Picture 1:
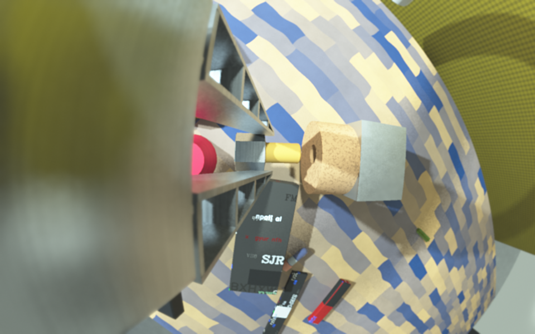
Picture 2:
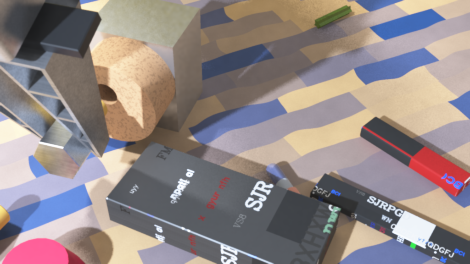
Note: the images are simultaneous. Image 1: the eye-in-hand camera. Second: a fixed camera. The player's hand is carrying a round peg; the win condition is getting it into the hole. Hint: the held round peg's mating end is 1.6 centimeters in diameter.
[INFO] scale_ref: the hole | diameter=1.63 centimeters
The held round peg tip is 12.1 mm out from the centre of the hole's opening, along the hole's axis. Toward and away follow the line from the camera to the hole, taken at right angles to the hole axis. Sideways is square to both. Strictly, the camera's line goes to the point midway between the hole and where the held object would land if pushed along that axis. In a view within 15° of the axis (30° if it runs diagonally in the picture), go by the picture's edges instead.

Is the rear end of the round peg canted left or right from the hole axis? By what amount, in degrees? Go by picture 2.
Right, 1 degree

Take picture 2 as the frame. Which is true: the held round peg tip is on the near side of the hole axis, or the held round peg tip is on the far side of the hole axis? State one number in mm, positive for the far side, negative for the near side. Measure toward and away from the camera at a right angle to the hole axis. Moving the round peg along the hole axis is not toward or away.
-0.6

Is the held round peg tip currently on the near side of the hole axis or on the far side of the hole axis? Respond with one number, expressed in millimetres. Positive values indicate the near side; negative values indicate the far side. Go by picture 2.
0.6
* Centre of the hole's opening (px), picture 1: (312, 154)
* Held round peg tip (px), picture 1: (298, 153)
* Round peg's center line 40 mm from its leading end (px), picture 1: (248, 152)
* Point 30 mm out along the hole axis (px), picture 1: (276, 152)
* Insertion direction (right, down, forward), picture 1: [0.99, 0.04, 0.09]
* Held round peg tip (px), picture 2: (96, 105)
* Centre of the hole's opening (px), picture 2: (105, 94)
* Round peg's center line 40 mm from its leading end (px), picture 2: (64, 149)
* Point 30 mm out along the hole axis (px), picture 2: (82, 125)
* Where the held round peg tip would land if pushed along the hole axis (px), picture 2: (105, 93)
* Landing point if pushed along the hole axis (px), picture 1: (313, 154)
